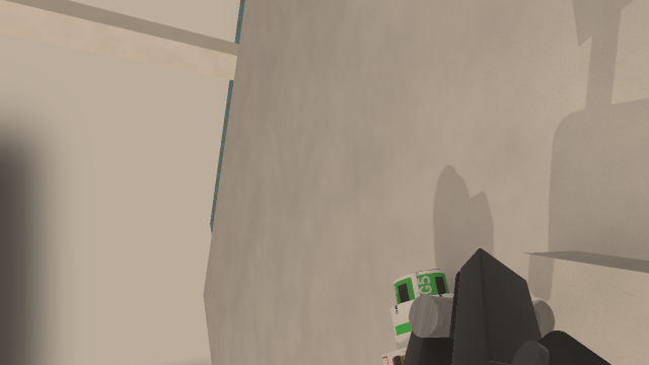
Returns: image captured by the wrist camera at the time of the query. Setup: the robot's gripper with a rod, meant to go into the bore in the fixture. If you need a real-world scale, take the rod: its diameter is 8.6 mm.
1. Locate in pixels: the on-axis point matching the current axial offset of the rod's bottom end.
x=527, y=320
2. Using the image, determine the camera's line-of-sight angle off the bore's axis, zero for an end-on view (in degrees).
42°
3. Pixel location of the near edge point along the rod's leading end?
x=540, y=318
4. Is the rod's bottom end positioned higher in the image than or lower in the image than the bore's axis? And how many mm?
0.0 mm
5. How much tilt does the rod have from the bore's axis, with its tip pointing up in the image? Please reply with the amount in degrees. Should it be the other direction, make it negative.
-7
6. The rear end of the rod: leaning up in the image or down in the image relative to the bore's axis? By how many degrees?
Up, 7°
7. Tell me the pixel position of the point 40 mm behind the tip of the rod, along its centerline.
x=426, y=316
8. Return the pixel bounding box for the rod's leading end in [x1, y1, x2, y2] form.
[514, 305, 540, 336]
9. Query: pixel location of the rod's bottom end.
x=527, y=320
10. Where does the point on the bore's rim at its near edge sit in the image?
x=552, y=315
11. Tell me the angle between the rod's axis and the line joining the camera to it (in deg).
31°
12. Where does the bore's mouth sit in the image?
x=537, y=318
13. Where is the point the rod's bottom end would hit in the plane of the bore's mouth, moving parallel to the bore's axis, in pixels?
x=537, y=318
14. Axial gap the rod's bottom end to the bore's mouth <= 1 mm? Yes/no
No
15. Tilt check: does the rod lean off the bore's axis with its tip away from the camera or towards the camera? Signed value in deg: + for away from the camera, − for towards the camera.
13
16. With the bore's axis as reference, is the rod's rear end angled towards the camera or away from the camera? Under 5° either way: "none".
Towards
